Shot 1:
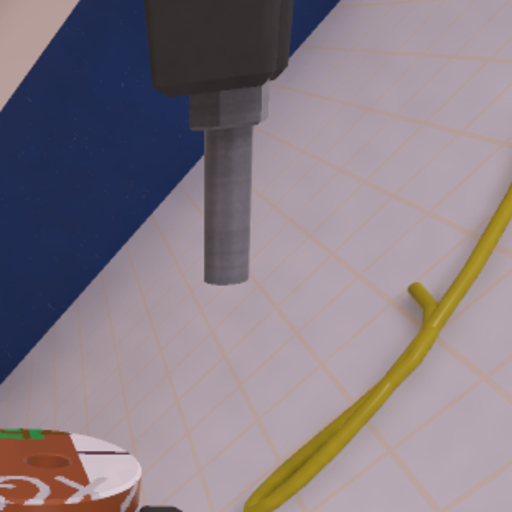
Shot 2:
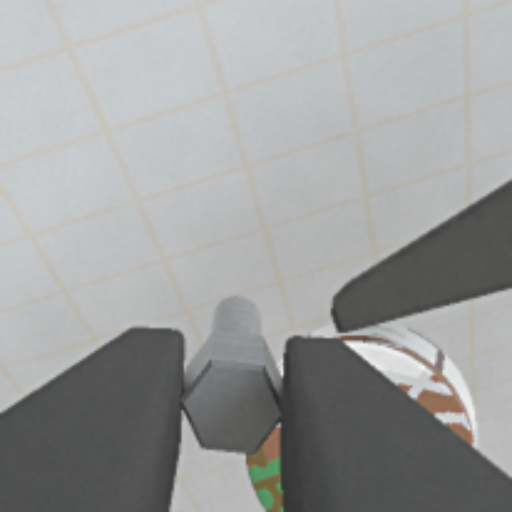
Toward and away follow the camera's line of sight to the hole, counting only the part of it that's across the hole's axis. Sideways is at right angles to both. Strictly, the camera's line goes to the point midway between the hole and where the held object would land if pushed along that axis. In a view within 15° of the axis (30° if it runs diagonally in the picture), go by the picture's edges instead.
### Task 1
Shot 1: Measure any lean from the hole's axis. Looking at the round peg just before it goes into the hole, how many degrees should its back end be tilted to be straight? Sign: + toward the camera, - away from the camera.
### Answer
-10.7°
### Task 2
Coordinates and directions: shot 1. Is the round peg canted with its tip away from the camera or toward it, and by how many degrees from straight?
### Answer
Tip away from the camera, 10.7°
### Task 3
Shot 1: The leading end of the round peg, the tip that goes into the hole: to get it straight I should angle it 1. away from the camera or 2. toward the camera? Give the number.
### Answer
2
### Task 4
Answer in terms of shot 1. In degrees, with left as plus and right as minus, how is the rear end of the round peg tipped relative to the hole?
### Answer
+5.8°
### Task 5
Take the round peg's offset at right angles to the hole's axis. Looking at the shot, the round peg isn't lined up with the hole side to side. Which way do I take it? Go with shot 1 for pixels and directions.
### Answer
Left
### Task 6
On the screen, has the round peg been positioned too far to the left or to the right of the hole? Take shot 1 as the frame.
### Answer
It has been positioned too far to the right.
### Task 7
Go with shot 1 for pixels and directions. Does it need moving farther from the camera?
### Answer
No.
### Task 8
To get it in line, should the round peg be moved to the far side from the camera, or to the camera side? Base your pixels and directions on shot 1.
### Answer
To the camera side, 8.1 mm.
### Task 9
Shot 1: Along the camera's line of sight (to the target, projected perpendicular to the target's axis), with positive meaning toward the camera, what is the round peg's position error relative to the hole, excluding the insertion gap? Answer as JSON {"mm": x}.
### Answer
{"mm": -8.1}
